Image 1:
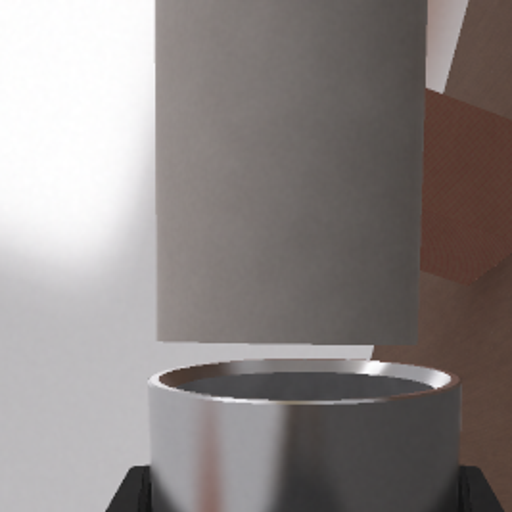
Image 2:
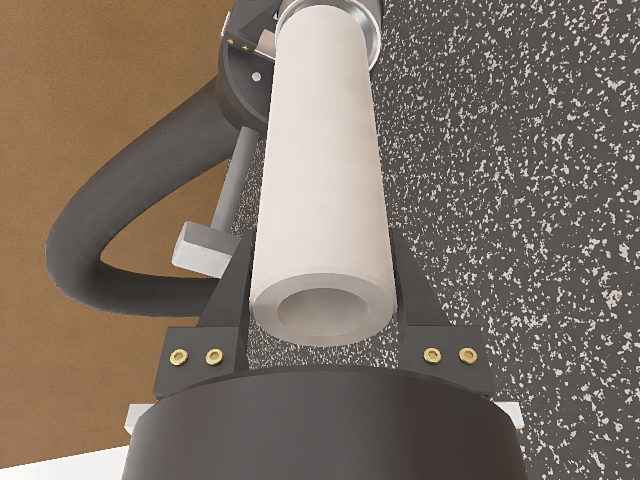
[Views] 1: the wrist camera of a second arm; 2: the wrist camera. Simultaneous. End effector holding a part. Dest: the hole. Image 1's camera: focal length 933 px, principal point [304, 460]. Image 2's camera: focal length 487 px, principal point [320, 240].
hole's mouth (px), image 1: [304, 376]

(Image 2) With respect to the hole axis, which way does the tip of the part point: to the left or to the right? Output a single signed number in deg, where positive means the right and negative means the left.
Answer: -3

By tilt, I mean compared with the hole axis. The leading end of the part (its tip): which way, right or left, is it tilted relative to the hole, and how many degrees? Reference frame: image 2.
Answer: Left, 3°
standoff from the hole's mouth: 5.1 mm
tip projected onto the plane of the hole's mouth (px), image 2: [321, 43]
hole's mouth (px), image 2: [327, 44]
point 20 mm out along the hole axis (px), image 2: [325, 71]
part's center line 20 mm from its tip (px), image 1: [289, 206]
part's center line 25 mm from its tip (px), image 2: [321, 81]
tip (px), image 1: [287, 343]
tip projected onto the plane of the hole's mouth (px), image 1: [287, 376]
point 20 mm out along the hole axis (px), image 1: [304, 241]

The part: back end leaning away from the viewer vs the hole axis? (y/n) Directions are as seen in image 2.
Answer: no
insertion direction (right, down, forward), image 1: [0.00, 0.97, 0.22]
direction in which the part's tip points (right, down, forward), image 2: [0.00, -0.77, 0.64]
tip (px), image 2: [321, 49]

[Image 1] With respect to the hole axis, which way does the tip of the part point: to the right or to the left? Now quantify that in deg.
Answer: 1° left
